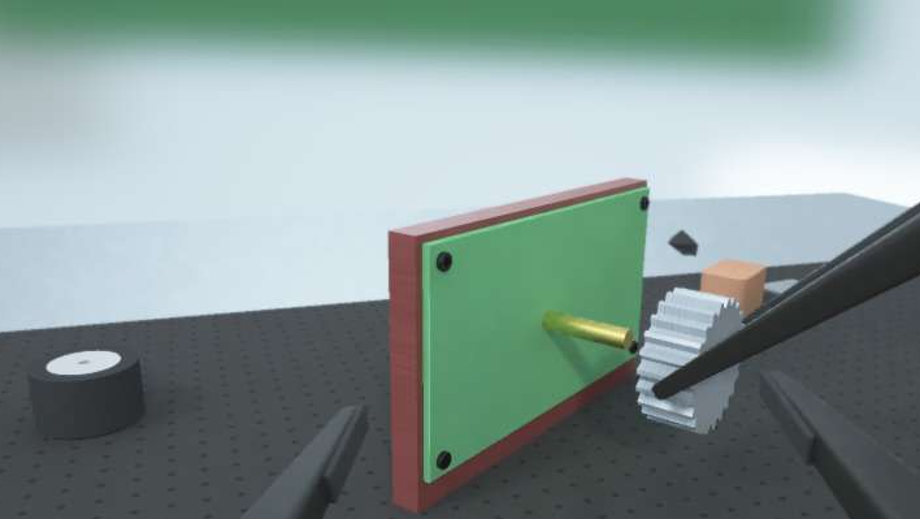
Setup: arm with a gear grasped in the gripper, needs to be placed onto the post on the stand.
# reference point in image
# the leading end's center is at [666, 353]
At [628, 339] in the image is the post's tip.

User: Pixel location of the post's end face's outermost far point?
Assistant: [632, 340]
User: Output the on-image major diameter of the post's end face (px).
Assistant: 21
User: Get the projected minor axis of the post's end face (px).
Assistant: 9
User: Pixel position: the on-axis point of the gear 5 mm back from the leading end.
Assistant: [681, 357]
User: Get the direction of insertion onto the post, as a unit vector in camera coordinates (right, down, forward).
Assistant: [-0.83, -0.19, 0.52]
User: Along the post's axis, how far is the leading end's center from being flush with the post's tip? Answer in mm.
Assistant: 13.2 mm
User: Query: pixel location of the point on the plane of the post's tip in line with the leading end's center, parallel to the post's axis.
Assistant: [629, 344]
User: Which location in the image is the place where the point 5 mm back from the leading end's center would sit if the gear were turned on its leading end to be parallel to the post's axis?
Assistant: [681, 357]
